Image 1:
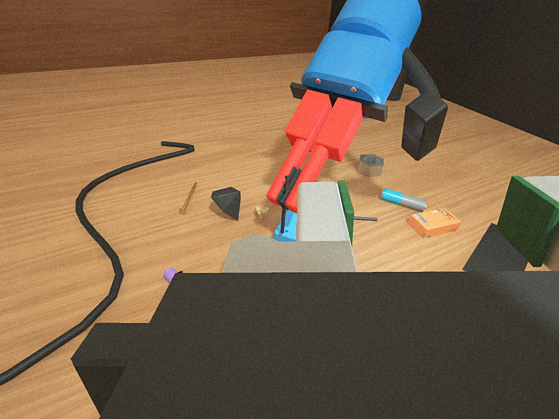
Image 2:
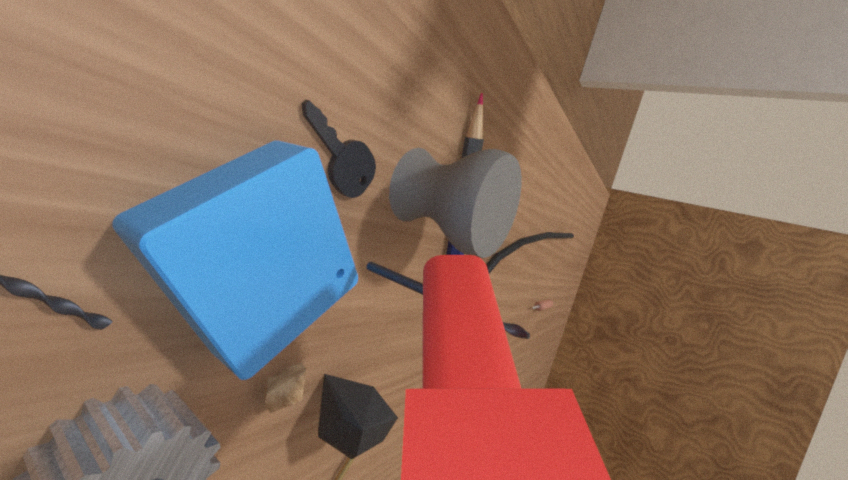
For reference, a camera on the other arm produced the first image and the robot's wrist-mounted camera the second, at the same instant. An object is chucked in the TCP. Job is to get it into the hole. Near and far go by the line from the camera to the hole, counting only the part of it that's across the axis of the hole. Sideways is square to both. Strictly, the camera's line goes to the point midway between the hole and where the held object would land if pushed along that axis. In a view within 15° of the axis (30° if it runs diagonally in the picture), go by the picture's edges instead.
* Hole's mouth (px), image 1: (286, 231)
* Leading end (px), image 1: (282, 232)
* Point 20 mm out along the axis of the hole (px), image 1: (287, 214)
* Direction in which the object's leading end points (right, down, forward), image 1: [-0.06, 0.79, 0.61]
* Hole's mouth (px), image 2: (340, 273)
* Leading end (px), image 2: (369, 265)
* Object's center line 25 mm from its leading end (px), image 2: (422, 289)
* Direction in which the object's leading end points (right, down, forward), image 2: [-0.80, -0.28, 0.54]
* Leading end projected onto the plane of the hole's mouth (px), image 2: (359, 261)
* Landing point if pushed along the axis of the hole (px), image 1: (281, 236)
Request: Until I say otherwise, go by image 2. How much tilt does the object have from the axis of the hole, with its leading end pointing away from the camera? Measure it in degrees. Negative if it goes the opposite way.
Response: 0
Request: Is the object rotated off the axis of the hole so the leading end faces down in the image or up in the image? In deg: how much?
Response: 0°
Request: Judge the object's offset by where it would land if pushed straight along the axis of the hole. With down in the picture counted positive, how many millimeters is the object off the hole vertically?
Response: -7.2 mm
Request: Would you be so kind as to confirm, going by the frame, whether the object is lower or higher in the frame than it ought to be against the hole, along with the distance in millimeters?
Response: Higher, 7.2 mm
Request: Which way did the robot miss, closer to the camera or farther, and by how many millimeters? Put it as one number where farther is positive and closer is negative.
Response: +6.3 mm
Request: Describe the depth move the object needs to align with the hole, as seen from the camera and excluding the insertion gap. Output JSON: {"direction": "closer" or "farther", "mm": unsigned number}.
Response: {"direction": "closer", "mm": 6.3}
